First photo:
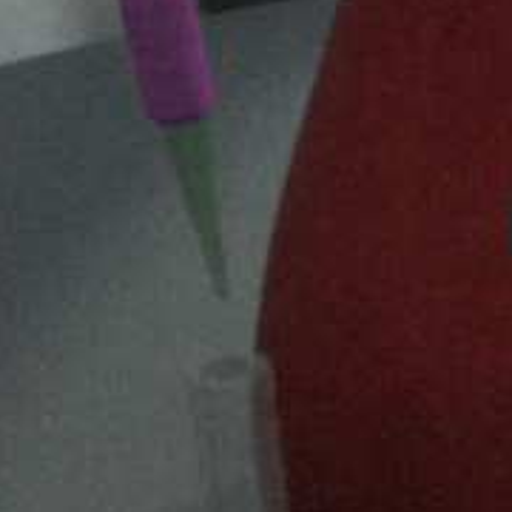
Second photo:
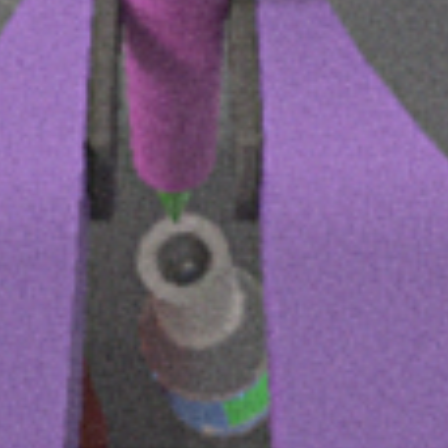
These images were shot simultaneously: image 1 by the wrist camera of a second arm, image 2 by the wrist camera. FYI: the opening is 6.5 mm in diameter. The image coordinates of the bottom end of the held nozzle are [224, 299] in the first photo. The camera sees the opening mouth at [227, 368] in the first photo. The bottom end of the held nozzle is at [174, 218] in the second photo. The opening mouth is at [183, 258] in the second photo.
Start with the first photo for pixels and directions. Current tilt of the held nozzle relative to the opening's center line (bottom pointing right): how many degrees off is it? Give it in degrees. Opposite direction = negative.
5.2
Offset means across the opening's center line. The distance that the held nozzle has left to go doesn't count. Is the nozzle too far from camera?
No
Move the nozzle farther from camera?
Yes
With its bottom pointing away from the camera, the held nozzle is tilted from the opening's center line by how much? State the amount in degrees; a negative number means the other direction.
0.7
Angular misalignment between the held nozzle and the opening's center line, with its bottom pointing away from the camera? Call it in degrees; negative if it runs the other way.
0.7
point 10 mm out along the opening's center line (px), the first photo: [217, 294]
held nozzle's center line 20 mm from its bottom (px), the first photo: [188, 142]
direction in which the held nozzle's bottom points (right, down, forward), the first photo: [0.21, 0.90, 0.38]
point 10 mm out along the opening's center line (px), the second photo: [175, 235]
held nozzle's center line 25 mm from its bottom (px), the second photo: [174, 150]
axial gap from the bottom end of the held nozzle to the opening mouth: 1.00 cm
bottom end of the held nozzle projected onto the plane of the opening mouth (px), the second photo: [182, 242]
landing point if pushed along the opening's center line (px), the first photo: [233, 374]
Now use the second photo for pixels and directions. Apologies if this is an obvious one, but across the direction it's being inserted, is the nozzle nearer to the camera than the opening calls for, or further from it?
further
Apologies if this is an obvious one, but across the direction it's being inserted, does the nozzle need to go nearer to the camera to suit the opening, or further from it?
nearer
